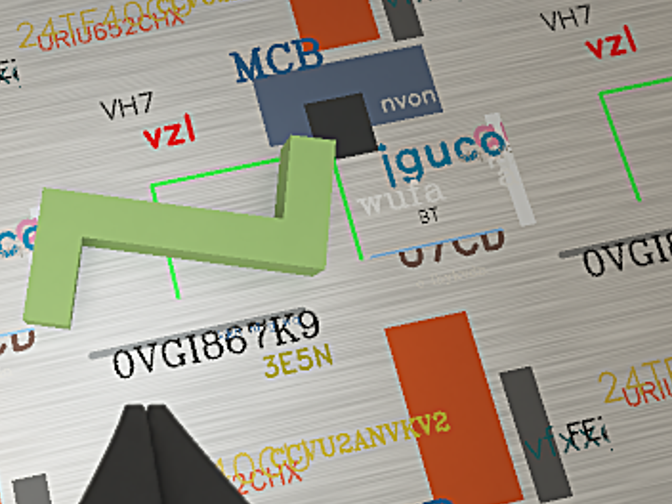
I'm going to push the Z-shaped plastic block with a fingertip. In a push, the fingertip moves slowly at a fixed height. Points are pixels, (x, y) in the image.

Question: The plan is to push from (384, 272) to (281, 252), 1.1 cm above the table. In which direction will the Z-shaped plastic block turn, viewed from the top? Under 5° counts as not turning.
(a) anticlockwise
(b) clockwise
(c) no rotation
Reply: c
